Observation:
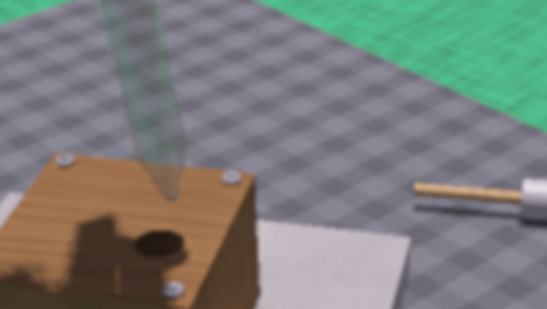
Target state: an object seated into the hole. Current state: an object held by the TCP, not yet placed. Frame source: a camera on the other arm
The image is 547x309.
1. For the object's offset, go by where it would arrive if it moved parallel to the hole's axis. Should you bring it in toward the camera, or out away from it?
Out away from it
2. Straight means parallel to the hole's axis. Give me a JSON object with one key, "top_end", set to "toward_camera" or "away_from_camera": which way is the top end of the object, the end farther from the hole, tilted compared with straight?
{"top_end": "away_from_camera"}
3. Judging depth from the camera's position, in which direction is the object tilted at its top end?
Away from the camera's position
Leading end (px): (172, 199)
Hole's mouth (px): (159, 243)
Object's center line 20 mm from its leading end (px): (154, 120)
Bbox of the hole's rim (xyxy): [133, 229, 184, 257]
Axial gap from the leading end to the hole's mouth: 15.2 mm
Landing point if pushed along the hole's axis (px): (177, 249)
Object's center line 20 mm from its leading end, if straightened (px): (164, 127)
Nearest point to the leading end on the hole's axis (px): (152, 193)
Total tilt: 20°
